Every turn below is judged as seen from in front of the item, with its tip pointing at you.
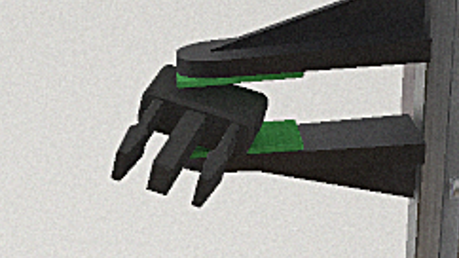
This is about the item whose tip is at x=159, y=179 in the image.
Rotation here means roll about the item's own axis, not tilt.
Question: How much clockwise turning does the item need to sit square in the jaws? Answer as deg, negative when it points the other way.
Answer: -17.9
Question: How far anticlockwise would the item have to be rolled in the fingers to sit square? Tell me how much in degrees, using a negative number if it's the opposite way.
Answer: 17.9
